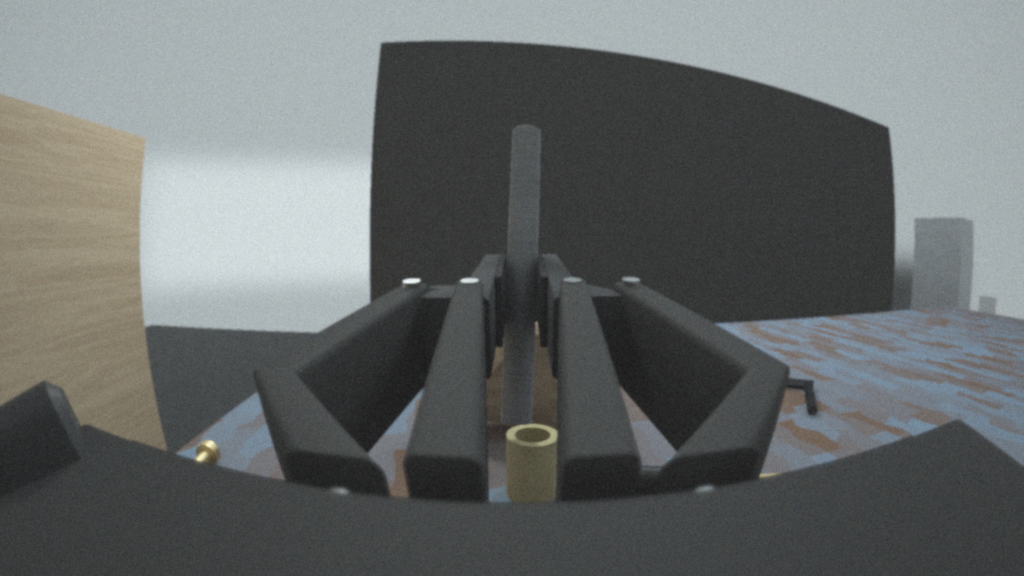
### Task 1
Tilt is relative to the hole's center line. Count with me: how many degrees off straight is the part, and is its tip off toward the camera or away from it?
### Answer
13 degrees, toward the camera.

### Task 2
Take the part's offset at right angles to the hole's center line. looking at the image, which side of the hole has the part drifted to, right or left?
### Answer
left

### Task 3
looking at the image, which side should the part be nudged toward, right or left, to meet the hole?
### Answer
right

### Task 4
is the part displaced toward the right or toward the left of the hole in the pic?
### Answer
toward the left

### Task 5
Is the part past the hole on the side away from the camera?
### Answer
No
